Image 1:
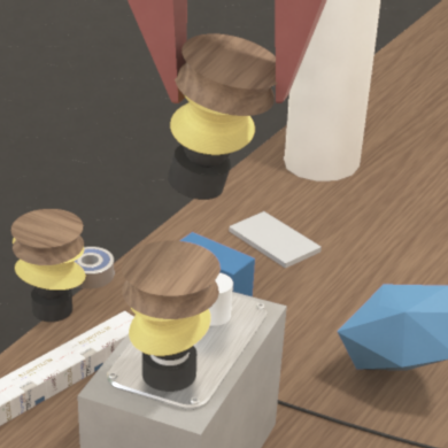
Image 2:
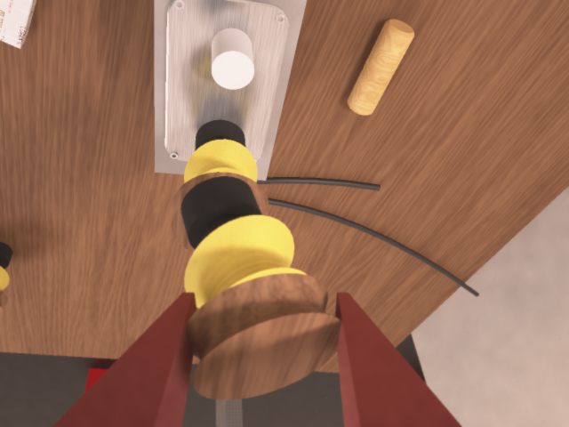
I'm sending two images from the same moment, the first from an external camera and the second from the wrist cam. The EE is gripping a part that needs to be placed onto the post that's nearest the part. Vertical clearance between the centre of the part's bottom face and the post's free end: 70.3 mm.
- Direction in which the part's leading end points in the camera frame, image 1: [-0.17, 0.68, 0.71]
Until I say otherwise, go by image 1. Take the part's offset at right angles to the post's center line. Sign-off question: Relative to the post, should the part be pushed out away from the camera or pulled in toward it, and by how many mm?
Out away from the camera, 13.7 mm
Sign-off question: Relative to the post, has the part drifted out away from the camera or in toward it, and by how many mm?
In toward the camera, 13.7 mm
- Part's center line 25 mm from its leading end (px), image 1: x=208, y=140
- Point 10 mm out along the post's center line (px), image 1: x=215, y=267
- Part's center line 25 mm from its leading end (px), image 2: x=234, y=251
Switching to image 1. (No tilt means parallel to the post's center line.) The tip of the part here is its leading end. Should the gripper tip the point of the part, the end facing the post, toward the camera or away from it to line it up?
Toward the camera
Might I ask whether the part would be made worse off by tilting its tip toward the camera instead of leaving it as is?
No
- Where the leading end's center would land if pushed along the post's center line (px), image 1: x=191, y=296
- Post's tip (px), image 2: x=232, y=70
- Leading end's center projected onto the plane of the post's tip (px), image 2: x=216, y=100
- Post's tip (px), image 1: x=214, y=283
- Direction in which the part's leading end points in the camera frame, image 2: [-0.33, -0.70, 0.63]
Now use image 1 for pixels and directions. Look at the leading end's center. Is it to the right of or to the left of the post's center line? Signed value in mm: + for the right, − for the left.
-12.0
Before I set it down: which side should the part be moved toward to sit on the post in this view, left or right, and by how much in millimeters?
Right, 12.0 millimeters
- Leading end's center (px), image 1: x=195, y=183
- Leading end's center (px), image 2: x=217, y=203
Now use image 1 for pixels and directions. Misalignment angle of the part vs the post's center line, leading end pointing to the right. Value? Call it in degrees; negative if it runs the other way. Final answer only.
-13
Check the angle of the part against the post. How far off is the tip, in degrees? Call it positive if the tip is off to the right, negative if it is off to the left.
-13°
